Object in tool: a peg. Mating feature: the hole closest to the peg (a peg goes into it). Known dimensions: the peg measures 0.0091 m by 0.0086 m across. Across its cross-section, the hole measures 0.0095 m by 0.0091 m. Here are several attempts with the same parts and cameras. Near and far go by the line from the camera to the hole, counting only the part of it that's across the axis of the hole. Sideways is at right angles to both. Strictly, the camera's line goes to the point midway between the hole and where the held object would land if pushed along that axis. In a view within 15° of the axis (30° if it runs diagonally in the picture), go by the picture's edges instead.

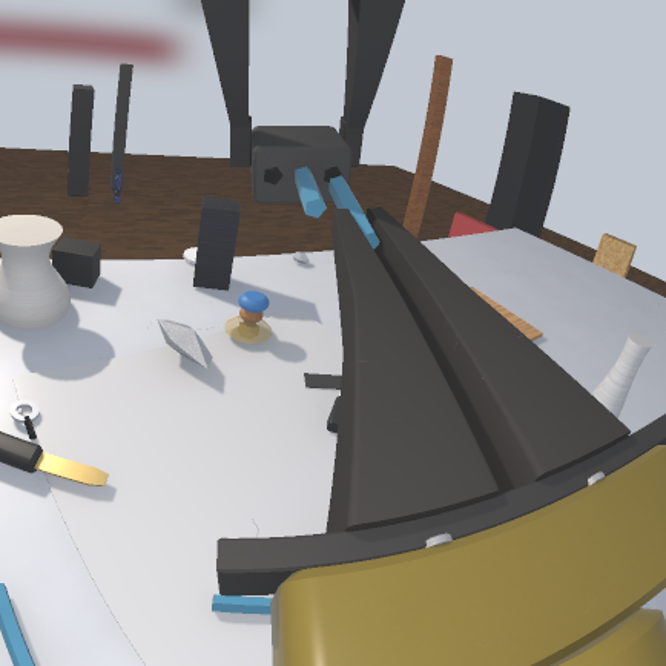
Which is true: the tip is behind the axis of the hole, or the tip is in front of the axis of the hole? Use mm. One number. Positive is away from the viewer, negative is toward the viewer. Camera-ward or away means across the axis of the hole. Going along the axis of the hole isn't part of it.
0
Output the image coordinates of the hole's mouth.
(332, 175)

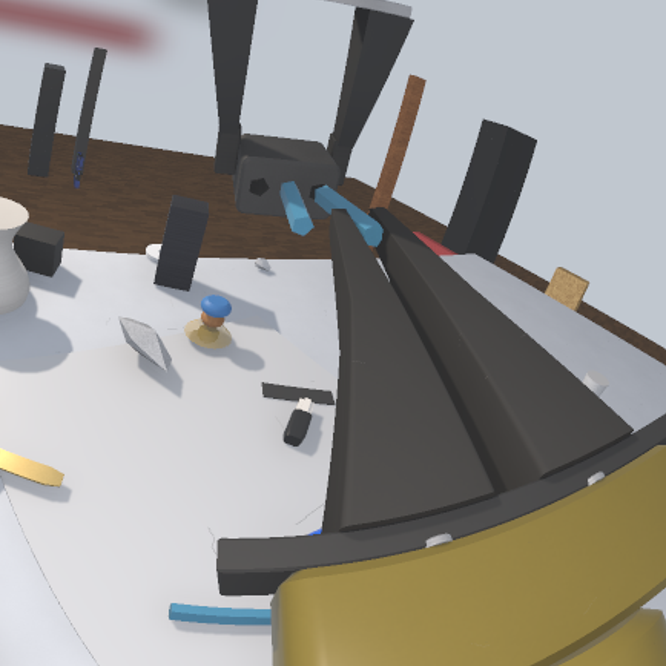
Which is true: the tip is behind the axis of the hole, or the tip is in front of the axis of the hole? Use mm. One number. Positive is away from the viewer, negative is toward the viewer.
-2
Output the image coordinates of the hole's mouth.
(318, 192)

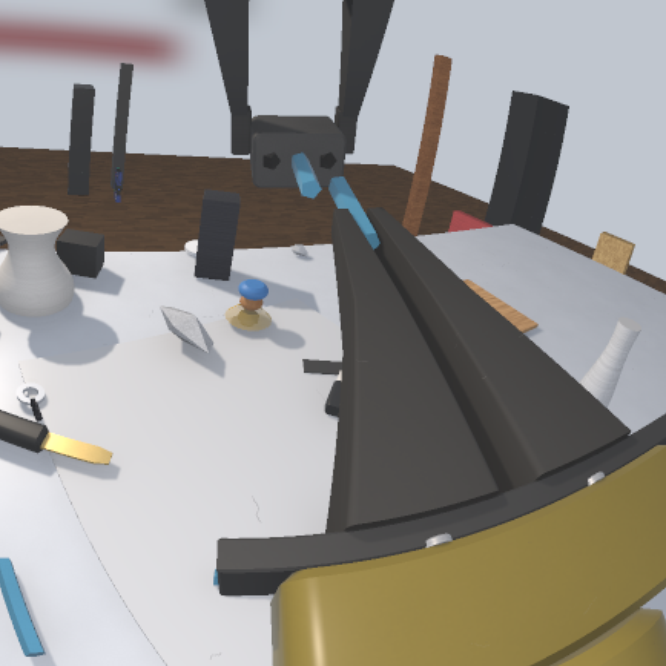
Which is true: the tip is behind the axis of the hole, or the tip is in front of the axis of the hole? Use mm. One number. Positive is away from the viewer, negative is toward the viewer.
2
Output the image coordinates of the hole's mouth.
(327, 161)

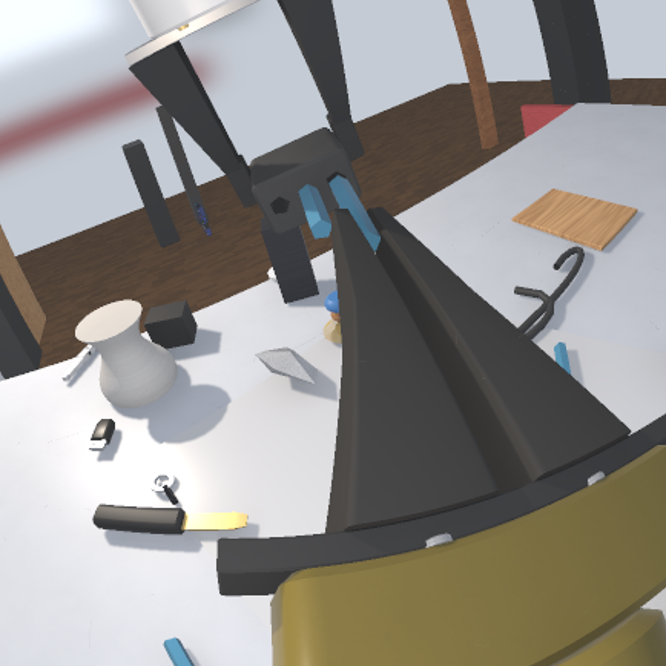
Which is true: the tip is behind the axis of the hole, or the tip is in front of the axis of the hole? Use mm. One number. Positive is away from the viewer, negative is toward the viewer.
0
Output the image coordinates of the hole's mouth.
(336, 180)

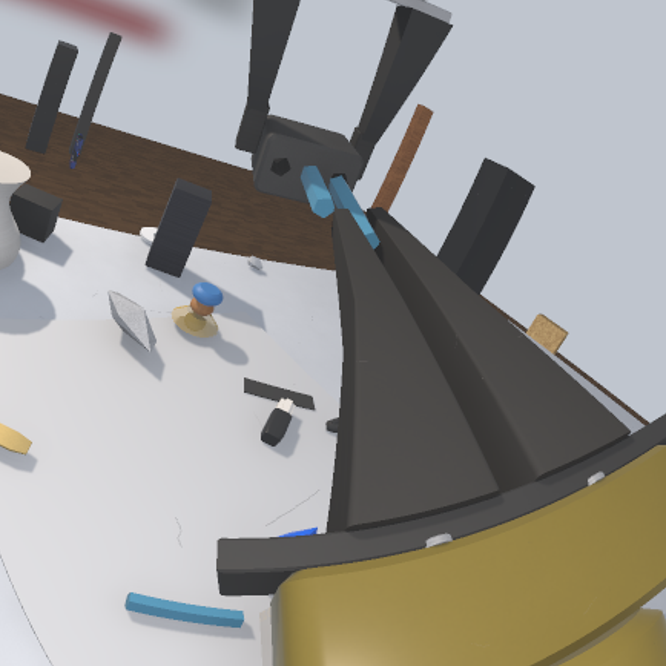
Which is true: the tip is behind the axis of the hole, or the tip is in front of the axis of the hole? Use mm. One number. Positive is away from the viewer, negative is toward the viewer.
-1
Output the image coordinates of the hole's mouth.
(338, 181)

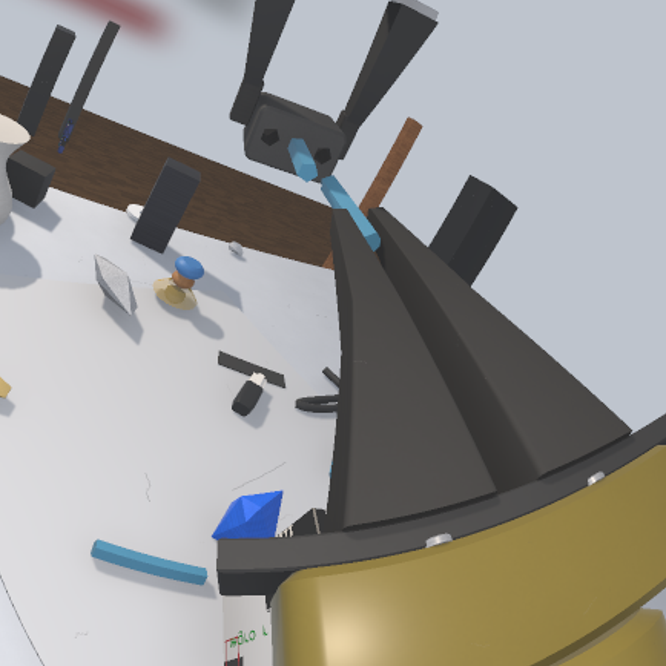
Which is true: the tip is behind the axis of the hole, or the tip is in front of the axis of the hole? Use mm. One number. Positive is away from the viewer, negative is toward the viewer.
3
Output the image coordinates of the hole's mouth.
(322, 155)

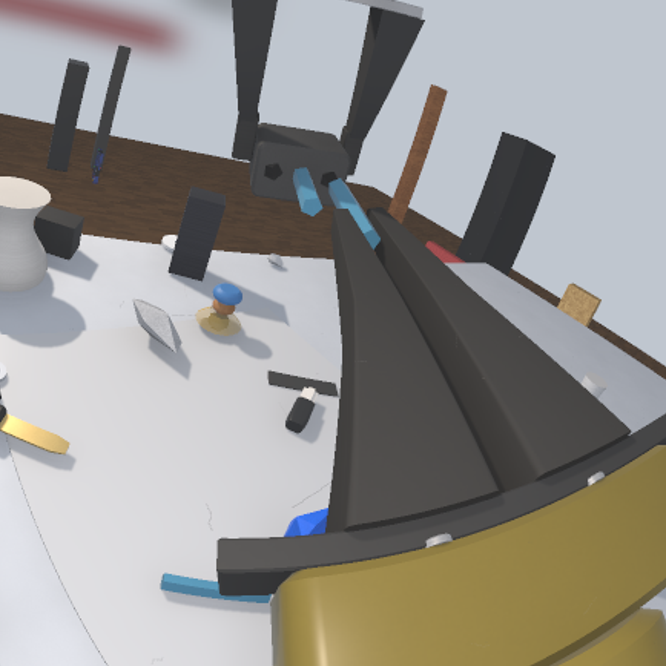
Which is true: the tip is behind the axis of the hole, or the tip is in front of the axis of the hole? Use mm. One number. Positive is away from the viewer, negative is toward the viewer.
-4
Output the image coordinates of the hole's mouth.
(329, 179)

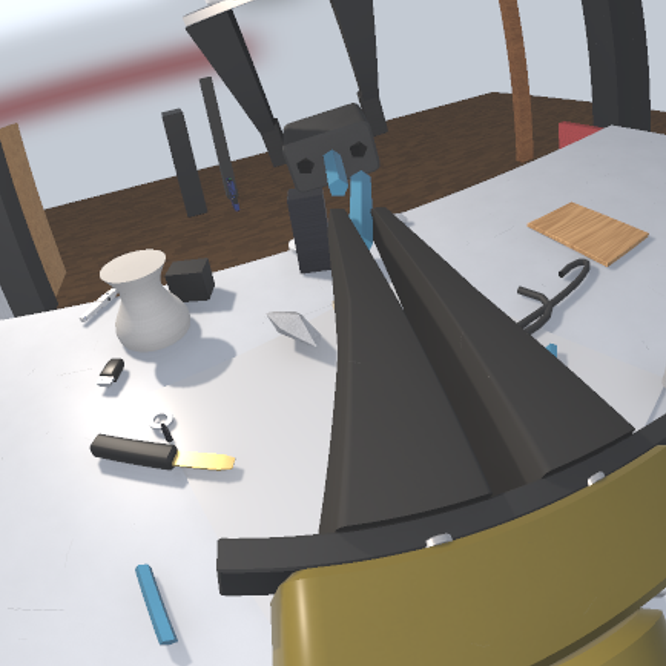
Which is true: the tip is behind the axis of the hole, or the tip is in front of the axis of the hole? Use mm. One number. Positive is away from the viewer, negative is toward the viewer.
1
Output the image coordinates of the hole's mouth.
(358, 150)
